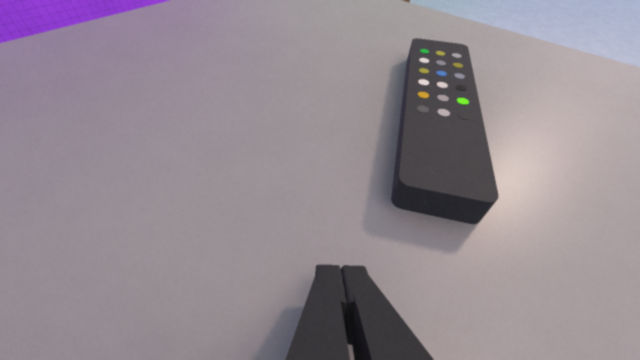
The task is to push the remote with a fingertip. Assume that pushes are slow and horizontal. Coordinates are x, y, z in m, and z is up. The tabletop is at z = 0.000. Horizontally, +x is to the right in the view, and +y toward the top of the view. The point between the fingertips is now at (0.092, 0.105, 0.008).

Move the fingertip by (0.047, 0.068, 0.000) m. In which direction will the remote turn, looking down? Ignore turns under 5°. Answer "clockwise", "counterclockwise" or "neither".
neither
